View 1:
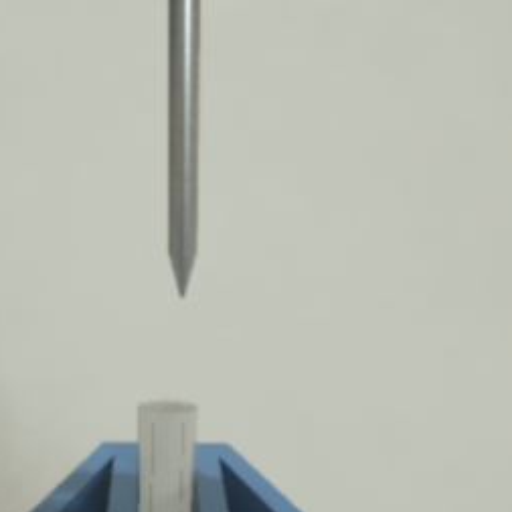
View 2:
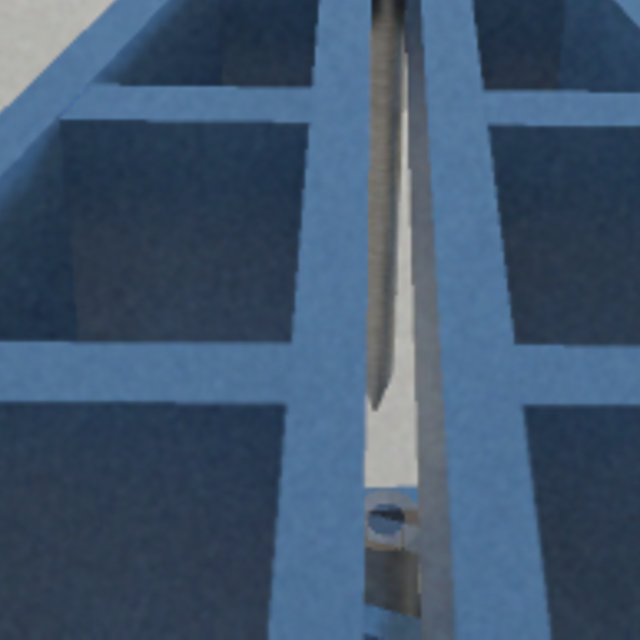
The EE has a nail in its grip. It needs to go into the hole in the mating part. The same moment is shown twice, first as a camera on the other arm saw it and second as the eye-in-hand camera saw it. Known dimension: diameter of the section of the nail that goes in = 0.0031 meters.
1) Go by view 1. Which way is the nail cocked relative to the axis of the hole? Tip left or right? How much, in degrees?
Right, 1.0 degrees

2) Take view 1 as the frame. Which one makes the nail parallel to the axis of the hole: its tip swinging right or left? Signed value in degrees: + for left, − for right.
1.0

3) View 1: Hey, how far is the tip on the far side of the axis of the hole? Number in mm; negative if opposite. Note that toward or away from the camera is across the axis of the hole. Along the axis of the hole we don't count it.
1

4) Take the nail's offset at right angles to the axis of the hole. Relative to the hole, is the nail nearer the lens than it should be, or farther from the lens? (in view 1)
Farther
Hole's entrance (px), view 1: [167, 406]
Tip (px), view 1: [182, 297]
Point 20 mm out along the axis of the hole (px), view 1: [171, 214]
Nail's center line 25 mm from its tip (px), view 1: [183, 33]
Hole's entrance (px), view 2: [385, 519]
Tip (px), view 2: [375, 409]
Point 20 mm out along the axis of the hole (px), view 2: [387, 349]
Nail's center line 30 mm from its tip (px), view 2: [383, 131]
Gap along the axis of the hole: 12 mm
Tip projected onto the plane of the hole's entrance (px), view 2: [374, 504]
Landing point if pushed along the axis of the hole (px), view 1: [180, 403]
